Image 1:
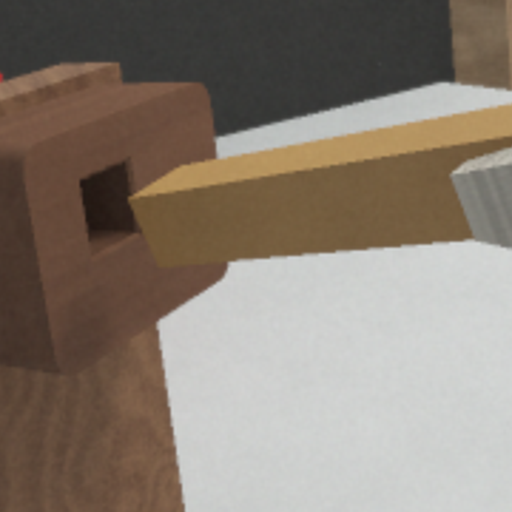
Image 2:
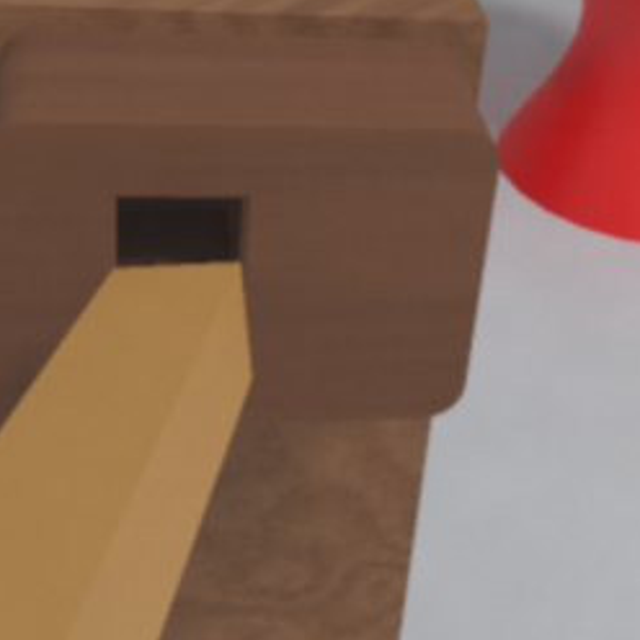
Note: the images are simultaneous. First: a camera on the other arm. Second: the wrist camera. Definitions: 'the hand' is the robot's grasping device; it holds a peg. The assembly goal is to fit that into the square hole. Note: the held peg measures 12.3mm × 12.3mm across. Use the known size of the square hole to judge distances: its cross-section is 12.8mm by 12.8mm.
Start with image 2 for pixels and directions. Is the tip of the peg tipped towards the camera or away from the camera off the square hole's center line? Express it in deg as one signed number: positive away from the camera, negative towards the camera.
14
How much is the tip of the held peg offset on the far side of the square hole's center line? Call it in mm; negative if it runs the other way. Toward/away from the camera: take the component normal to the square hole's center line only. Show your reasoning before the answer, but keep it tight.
Image 2: tip at [184, 322], square hole at [178, 252]
Image 1: tip at [168, 216], square hole at [111, 208]
Let g be the gap along the axis, d the offset away from image 2's camera, and s the offset to the right in image 2
s ≈ 0.1 mm
In image 2 it looks 6.9 mm out along the axis: 0.54 g + 0.84 d = 6.9
In image 1 it looks 9.1 mm out along the axis: 0.79 g + 0.25 d + 0.56 s = 9.1
Solving: g = 11.1 mm, d = 1.1 mm
=> 1.1
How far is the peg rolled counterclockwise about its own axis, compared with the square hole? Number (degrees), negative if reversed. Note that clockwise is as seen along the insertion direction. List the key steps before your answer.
Across its tip, its midline runs from [122, 325] to [246, 319]
Matched to the square hole, that would run from [121, 316] to [246, 328]
So it's rolled about 9° counterclockwise
=> 9
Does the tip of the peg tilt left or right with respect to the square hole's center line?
right
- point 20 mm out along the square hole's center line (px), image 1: [212, 213]
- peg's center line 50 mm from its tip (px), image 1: [406, 183]
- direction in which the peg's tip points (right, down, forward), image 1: [-0.66, 0.10, 0.75]
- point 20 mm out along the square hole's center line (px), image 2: [185, 370]
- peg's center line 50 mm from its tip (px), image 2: [30, 624]
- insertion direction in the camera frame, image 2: [-0.22, -0.47, 0.86]
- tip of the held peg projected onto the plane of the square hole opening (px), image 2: [180, 260]
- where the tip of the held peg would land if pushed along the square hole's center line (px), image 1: [113, 213]
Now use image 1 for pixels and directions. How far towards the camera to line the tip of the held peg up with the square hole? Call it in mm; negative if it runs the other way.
0.5
